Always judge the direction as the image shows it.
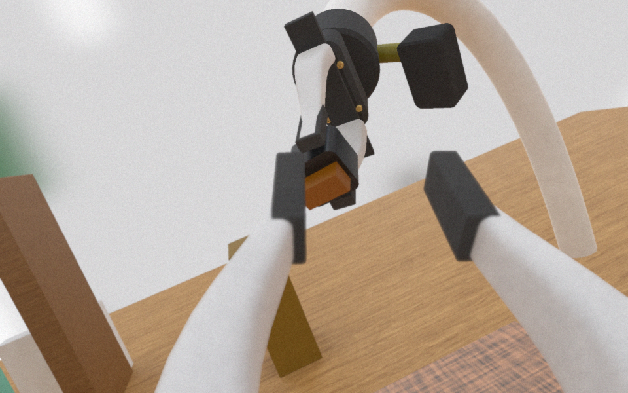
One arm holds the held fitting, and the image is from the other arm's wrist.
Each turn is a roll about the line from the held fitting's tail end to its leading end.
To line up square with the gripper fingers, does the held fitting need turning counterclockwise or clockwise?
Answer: clockwise
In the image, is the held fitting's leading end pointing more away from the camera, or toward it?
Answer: toward
